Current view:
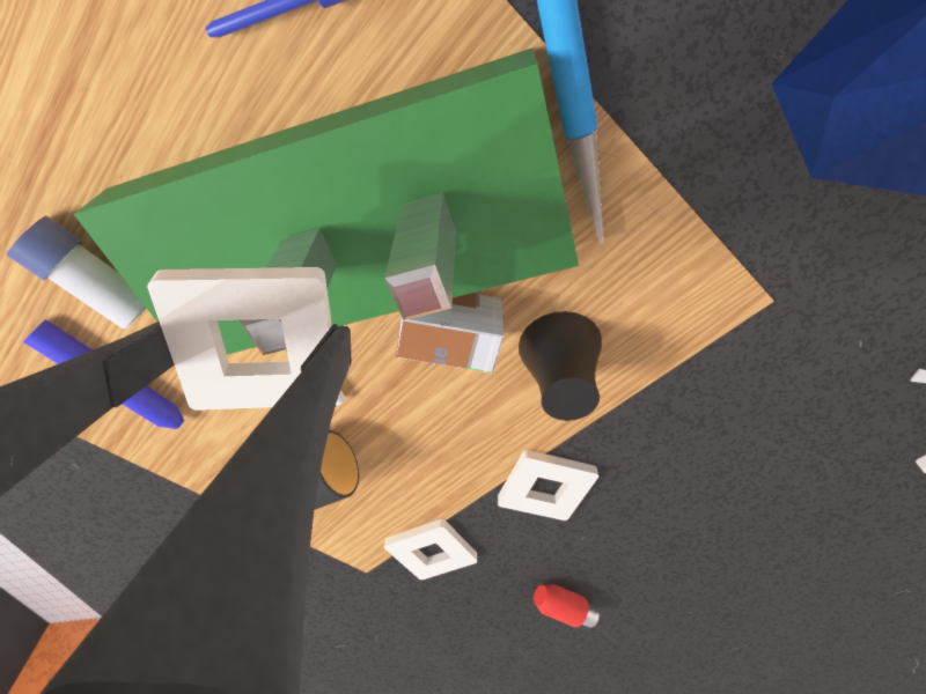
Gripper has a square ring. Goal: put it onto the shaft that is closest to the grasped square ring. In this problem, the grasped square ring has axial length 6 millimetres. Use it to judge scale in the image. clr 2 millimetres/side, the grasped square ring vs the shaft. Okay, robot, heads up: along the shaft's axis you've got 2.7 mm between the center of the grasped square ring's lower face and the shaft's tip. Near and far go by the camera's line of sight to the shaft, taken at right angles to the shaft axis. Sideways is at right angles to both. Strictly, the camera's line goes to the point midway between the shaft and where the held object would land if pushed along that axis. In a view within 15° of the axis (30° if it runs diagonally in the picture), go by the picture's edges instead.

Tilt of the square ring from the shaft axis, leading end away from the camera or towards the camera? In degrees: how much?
4° away
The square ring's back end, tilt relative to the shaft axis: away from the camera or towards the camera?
Towards
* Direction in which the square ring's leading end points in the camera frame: [-0.09, -0.60, 0.80]
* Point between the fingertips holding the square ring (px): (257, 341)
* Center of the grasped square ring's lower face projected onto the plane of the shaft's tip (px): (258, 330)
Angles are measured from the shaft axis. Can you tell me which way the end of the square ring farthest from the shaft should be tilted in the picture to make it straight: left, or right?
Left
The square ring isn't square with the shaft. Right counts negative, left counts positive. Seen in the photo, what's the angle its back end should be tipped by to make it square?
4°
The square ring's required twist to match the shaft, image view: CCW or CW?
CCW
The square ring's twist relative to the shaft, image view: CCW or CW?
CW
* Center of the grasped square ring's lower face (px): (255, 335)
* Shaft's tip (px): (270, 335)
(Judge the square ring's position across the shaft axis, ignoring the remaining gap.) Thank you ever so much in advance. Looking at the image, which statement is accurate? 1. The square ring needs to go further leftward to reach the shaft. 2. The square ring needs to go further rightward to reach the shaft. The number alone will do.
2
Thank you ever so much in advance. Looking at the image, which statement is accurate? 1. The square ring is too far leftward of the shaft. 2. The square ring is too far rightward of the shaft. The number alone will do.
1
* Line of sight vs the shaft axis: 40°
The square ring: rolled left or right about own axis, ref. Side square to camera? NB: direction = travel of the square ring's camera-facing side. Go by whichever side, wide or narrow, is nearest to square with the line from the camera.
Left
